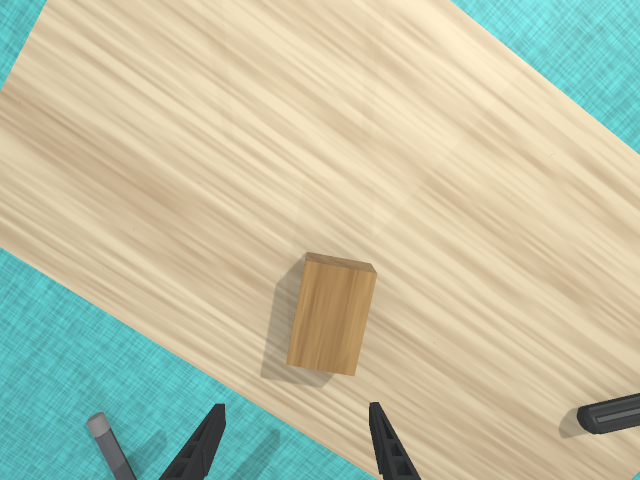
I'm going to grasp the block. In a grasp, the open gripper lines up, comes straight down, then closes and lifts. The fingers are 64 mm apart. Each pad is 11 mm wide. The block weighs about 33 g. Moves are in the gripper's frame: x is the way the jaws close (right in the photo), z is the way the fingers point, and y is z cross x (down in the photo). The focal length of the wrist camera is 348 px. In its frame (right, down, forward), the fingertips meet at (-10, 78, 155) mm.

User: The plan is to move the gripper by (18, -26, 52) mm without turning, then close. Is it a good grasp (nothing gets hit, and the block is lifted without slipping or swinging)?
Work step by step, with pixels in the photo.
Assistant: Open fingertips: (277, 314) and (387, 313)
Their height above the table: 12 mm
Way in: clear.
The fingers overlap it by 11 mm from their tips.
Width at the pads: 41 mm
Once gripped, the pads press on it about 10° from head-on.
Weight: about 33 g
Center of mass: (329, 312), 1 mm horizontally from the middle of where it's gripped
The pads can hold that.
Answer: Yes.

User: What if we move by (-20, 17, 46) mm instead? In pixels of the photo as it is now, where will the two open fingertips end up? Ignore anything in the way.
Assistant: (213, 387) and (322, 386)

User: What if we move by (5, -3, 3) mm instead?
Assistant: (237, 404) and (378, 403)

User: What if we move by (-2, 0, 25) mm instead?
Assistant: (233, 382) and (357, 381)

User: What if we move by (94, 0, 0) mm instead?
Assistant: (436, 412) and (579, 411)

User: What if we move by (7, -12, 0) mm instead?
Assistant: (239, 389) and (384, 388)

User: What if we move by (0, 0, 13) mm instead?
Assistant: (232, 396) and (365, 394)
